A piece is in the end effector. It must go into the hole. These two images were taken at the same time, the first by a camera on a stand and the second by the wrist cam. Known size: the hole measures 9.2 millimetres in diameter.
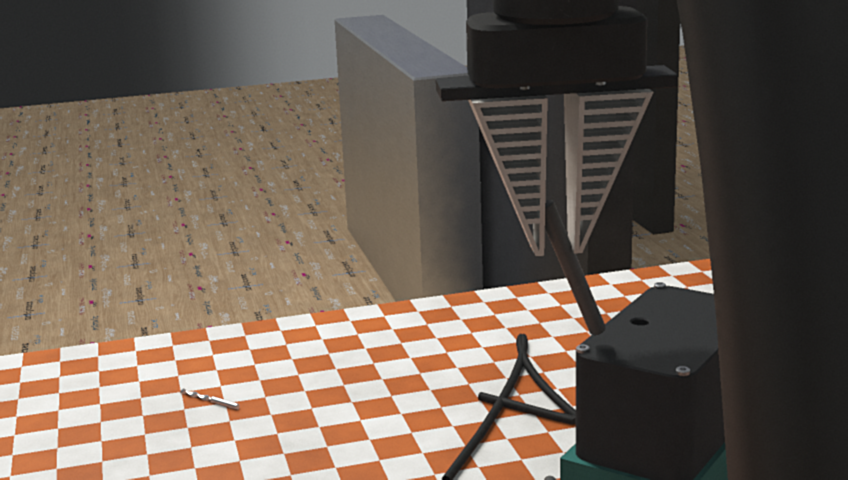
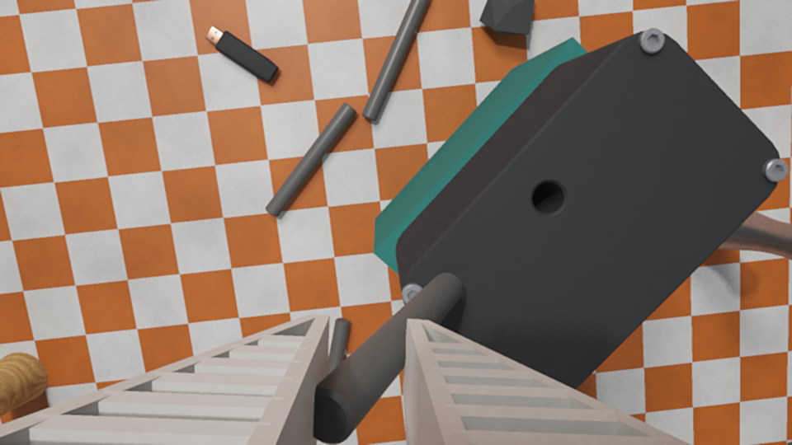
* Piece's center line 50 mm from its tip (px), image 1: [562, 245]
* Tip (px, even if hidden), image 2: [447, 287]
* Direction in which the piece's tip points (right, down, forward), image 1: [0.40, 0.85, 0.36]
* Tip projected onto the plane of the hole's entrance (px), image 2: [444, 280]
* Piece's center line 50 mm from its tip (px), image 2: [381, 357]
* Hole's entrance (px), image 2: [549, 198]
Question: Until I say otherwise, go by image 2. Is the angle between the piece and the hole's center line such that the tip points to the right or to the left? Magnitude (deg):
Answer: Right, 21°
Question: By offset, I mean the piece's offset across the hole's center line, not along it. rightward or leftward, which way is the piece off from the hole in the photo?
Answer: leftward
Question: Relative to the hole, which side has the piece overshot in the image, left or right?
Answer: Left
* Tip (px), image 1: [598, 331]
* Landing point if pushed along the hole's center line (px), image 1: [598, 345]
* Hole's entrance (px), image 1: [640, 321]
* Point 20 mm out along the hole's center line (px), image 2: [575, 207]
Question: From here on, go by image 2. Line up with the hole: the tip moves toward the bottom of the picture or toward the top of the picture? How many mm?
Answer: Up, 23.5 mm
